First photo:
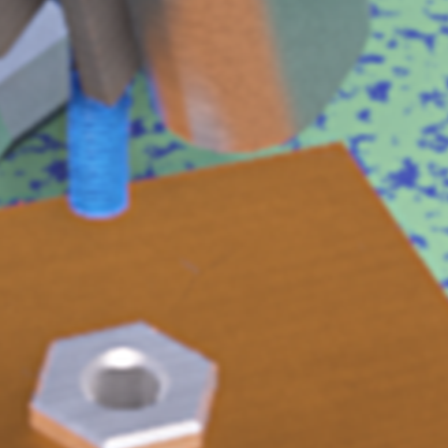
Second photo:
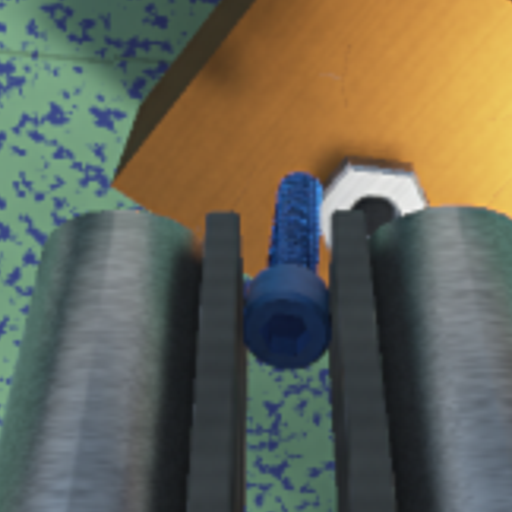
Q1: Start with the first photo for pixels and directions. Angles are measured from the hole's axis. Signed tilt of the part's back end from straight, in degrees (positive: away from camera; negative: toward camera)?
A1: +5°
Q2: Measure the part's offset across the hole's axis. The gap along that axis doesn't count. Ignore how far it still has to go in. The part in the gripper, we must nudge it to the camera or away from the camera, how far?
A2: To the camera, 10.2 mm.
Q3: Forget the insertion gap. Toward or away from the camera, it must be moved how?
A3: Toward the camera
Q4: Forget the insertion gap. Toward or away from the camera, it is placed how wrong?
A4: Too far away from the camera
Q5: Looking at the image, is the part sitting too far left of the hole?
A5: Yes
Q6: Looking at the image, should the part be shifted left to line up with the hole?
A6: No
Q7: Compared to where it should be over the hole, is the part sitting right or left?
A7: left
